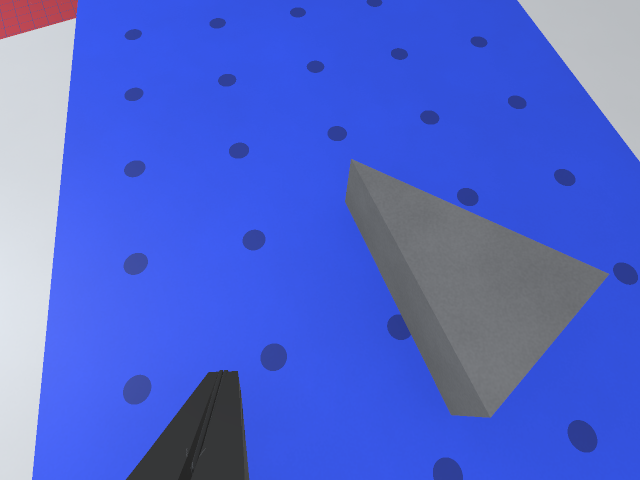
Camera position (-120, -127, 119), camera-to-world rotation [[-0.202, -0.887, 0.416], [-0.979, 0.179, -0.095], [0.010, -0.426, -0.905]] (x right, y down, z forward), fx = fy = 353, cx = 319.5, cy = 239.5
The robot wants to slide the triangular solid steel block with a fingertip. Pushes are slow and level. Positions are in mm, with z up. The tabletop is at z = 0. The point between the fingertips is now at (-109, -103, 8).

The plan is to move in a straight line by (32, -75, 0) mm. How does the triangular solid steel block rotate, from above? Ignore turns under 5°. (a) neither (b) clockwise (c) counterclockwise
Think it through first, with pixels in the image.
The push goes from (225, 381) to (431, 238).
In the image, it goes mostly right.
The center of mass is at (458, 284). Projected to the push's height, it's at (452, 289).
The push's line passes above the center of mass.
Pushing right, above the center of mass, turns it clockwise.
Answer: b
